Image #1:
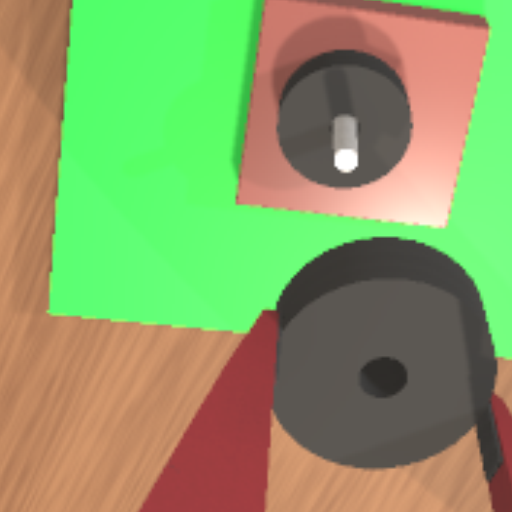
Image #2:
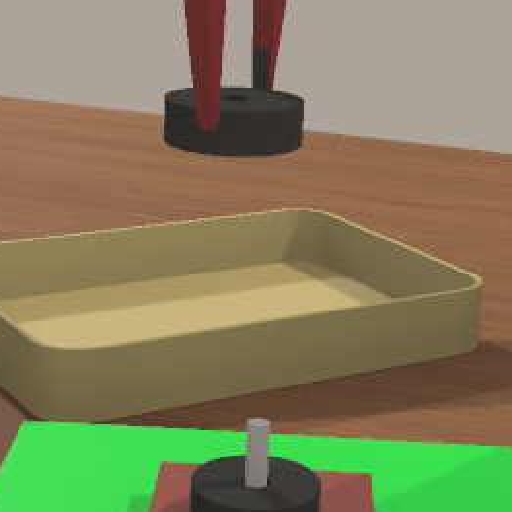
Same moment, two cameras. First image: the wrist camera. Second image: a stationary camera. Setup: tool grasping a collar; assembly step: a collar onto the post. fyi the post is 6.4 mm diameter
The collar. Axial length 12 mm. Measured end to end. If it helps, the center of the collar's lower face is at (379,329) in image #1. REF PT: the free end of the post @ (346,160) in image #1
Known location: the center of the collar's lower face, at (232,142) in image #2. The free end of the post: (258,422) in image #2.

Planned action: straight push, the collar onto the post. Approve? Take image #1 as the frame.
No. Move the collar 5 mm to the left and 10 mm further from the camera. Then guide it straight on.
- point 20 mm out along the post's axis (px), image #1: (347,199)
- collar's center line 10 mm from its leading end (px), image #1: (382,368)
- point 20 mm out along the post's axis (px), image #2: (261,357)
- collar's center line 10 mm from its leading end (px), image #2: (234,106)
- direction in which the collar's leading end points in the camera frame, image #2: [-0.04, 0.96, 0.28]
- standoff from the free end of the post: 81 mm
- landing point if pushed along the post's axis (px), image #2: (222,416)
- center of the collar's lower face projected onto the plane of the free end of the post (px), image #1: (364,124)
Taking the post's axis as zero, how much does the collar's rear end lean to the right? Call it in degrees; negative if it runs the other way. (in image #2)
0.1
